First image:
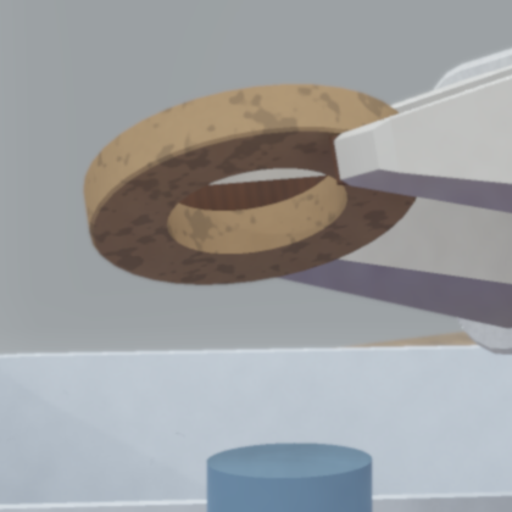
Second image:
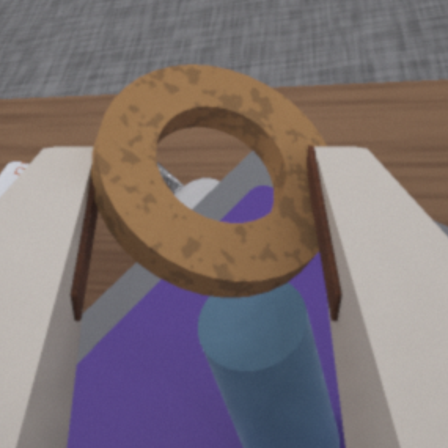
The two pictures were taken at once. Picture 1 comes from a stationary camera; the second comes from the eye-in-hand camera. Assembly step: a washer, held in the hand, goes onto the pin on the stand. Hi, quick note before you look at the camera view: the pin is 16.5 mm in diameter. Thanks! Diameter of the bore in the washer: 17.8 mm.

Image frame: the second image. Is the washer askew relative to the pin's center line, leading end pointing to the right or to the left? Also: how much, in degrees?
left, 27 deg

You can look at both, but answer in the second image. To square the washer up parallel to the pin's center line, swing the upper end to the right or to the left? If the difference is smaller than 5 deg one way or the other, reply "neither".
left

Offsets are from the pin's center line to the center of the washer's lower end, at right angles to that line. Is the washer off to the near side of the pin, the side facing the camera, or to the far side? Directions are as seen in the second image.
far

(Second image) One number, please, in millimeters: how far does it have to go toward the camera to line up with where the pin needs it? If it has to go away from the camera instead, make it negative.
+3.9 mm

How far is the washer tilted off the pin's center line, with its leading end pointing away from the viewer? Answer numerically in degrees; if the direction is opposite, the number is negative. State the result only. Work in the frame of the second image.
21

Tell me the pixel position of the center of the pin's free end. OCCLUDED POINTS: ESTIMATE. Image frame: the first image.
(289, 459)

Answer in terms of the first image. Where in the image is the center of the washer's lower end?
(257, 212)

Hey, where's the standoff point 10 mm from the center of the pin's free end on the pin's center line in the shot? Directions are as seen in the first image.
(288, 360)

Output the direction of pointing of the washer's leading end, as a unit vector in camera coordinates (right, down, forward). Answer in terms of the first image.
[0.21, 0.87, -0.45]

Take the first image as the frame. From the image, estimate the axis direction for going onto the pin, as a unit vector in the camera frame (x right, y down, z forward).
[0.00, 1.00, 0.07]

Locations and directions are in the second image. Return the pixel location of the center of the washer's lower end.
(211, 181)

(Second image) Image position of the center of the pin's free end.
(251, 319)

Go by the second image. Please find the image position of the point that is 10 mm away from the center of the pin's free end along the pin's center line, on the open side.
(237, 276)

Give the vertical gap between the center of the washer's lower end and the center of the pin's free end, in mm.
25.1 mm

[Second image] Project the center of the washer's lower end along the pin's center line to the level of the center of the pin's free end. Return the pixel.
(249, 297)

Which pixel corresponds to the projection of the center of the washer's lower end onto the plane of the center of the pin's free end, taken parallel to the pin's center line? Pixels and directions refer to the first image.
(259, 466)

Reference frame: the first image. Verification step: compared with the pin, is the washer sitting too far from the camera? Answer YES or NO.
NO

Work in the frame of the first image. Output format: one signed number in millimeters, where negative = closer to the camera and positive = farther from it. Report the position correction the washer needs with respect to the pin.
2.6
